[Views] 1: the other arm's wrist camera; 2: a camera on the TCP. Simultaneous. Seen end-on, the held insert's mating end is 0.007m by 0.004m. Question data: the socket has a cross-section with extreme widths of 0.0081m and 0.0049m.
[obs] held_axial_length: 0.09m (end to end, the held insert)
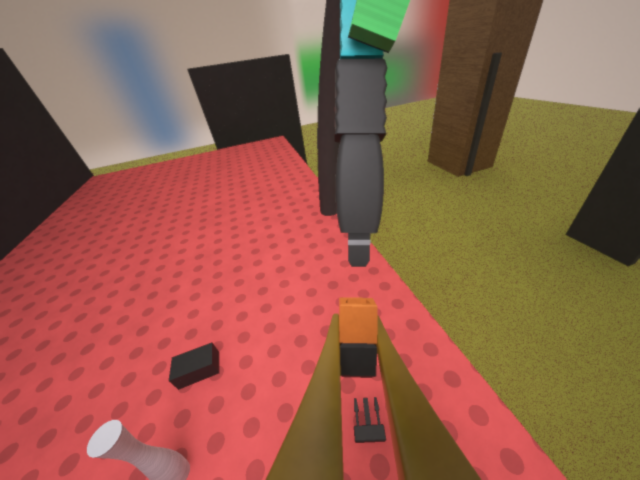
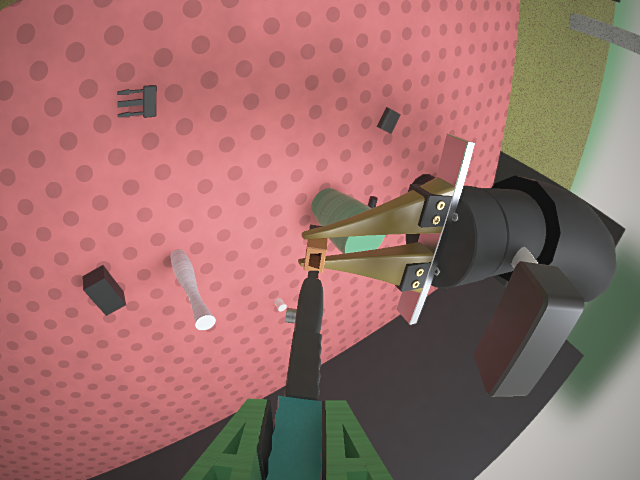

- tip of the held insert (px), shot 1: [358, 266]
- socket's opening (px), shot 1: [357, 301]
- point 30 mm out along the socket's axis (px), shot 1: [358, 209]
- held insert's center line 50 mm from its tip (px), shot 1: [359, 111]
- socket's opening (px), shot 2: [314, 260]
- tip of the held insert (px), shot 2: [312, 274]
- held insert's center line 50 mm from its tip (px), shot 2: [302, 371]
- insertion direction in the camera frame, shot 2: [0.04, -0.46, 0.89]
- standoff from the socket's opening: 1.1 cm
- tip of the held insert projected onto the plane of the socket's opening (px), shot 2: [314, 260]
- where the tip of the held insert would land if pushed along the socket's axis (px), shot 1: [357, 300]
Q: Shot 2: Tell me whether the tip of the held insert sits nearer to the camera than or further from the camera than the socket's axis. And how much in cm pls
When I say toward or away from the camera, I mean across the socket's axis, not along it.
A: 0.0 cm
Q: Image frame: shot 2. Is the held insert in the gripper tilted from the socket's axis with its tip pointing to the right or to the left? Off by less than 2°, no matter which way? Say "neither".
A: neither
